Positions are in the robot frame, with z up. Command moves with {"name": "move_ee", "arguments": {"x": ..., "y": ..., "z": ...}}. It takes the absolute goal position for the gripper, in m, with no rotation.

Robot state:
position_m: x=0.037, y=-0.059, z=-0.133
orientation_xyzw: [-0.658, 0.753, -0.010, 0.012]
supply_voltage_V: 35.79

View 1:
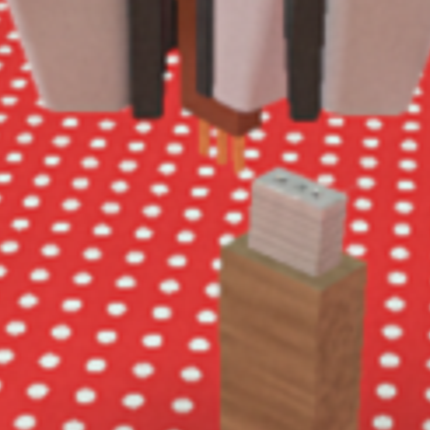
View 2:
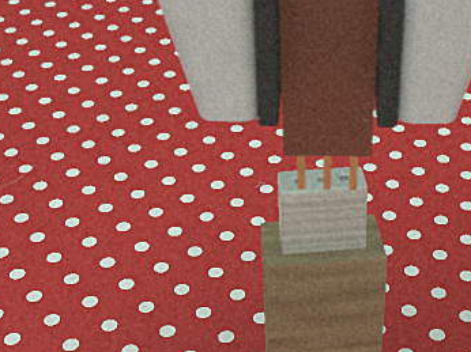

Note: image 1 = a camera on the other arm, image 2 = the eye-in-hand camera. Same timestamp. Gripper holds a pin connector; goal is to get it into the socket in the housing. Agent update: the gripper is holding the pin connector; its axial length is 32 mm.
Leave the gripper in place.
{"name": "move_ee", "arguments": {"x": 0.037, "y": -0.059, "z": -0.133}}
